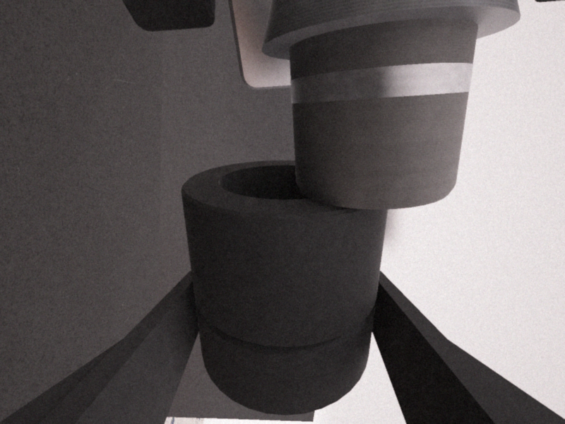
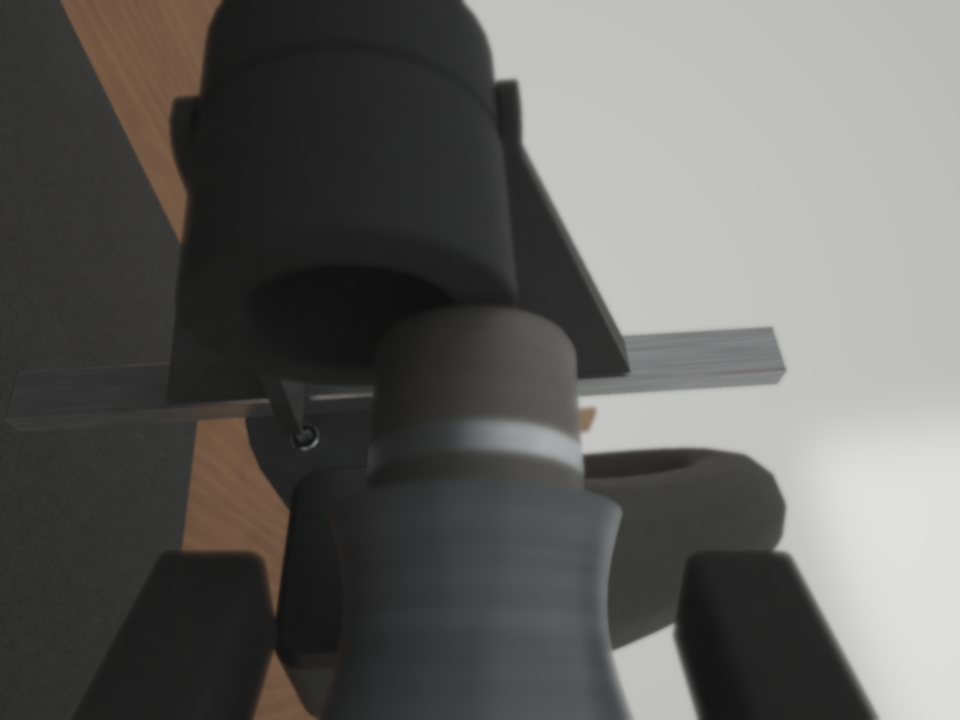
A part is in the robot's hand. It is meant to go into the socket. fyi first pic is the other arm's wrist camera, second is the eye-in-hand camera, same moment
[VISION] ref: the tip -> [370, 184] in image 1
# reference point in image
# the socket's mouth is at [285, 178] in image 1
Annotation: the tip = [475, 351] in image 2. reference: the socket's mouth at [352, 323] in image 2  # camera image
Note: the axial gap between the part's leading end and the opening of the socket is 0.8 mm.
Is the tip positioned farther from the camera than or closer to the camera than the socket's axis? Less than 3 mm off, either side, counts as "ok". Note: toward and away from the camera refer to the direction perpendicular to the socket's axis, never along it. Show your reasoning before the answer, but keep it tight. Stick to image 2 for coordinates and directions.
Image 2: tip at [475, 351], socket at [352, 323]
Image 1: tip at [370, 184], socket at [285, 178]
Let g be the gap along the axis, d the offset away from image 2's camera, and s the offset to the right in image 2
s ≈ 12.5 mm
In image 2 it looks 2.8 mm out along the axis: 0.88 g + 0.46 d - 0.04 s = 2.8
In image 1 it looks -0.9 mm out along the axis: 0.97 g - 0.25 d - 0.02 s = -0.9
Solving: g = 0.8 mm, d = 5.7 mm
=> Farther

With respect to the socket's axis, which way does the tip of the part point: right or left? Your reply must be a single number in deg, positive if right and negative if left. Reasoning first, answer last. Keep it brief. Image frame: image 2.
Tip at [475, 351]
30 mm back along its center line: [475, 650]
If it were straight, that would be at [496, 649]
The difference has a component of 21.4 px left
At about 11.0 px/mm, that's 21.4 / 11.0 = 1.9 mm
Its back end leans asin(1.9 / 30) = 4° that way, so its tip points right
=> 4

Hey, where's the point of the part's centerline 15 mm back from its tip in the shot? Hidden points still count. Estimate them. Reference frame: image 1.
[374, 70]

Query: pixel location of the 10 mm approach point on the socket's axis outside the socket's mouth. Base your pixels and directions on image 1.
[285, 115]

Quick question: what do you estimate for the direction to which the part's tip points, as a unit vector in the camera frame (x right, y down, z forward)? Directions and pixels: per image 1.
[0.06, 0.94, 0.34]

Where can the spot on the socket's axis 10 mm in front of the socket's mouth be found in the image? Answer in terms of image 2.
[352, 417]

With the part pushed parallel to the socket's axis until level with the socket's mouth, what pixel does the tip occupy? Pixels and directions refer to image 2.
[474, 344]

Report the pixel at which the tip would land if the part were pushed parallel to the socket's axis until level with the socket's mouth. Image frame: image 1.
[369, 190]
